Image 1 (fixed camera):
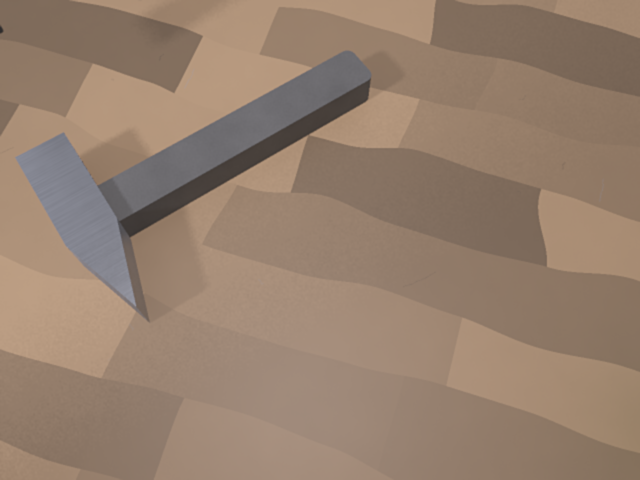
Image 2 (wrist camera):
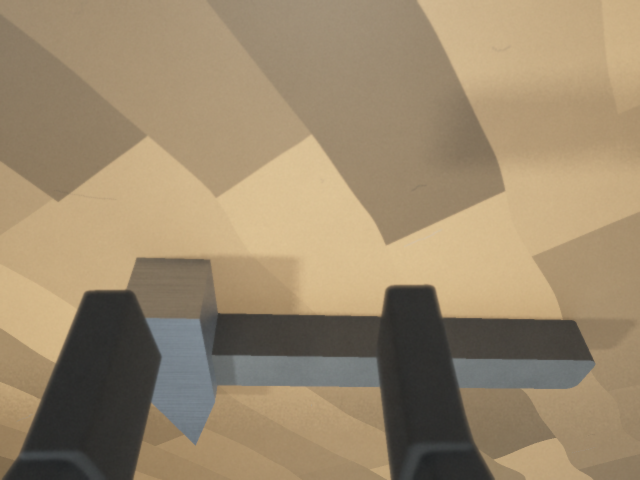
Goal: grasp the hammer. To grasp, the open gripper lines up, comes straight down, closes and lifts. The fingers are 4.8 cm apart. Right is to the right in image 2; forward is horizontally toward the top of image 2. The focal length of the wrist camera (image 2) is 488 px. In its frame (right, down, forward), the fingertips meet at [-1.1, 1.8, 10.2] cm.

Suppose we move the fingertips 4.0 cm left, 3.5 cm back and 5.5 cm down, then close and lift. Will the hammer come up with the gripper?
No.

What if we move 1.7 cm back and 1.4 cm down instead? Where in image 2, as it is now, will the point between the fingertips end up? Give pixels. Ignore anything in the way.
[273, 315]

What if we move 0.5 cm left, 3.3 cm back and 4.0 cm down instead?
[265, 278]
